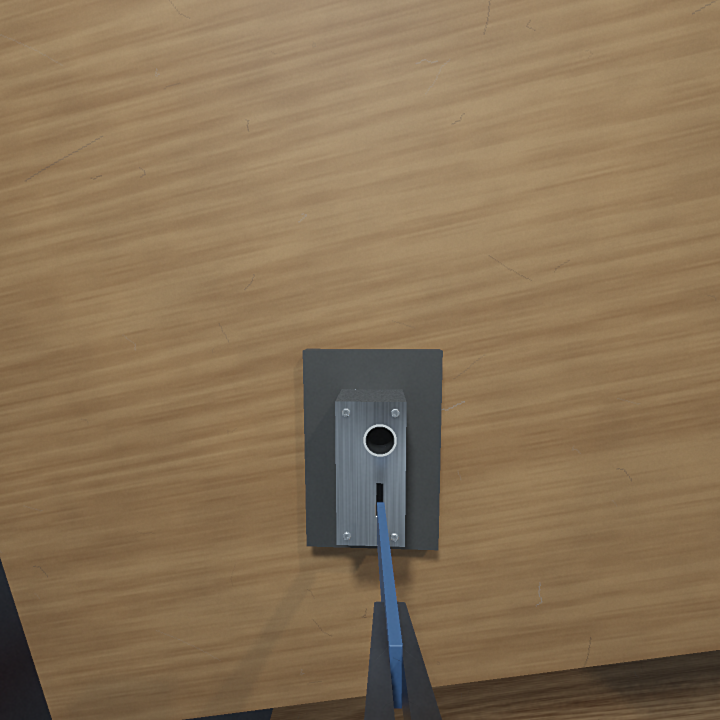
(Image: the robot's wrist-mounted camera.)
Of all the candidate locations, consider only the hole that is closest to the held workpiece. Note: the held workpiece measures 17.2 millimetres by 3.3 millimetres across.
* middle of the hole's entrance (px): [379, 500]
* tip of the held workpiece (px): [380, 520]
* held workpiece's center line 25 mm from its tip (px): [383, 552]
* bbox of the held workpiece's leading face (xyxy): [376, 502, 384, 538]
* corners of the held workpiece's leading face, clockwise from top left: [376, 502], [384, 502], [384, 538], [376, 538]
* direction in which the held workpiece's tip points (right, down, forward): [0.01, -0.08, 1.00]
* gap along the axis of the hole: 21 mm
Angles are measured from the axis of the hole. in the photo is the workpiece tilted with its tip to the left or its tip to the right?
left
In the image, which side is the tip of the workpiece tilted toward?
Left
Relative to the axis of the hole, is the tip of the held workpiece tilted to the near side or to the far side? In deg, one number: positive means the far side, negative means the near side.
+1.8
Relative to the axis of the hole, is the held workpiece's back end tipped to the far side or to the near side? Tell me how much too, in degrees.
1.8° to the near side
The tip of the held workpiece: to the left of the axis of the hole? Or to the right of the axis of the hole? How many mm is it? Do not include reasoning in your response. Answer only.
0 mm
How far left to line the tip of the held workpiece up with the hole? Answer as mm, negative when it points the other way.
0
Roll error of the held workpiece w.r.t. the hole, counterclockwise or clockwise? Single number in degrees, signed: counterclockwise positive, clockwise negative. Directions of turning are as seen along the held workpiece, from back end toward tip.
-0.2
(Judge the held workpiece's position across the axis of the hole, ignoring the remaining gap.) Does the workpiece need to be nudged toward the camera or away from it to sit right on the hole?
Away from it
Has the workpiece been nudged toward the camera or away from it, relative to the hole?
Toward it
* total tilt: 3.2°
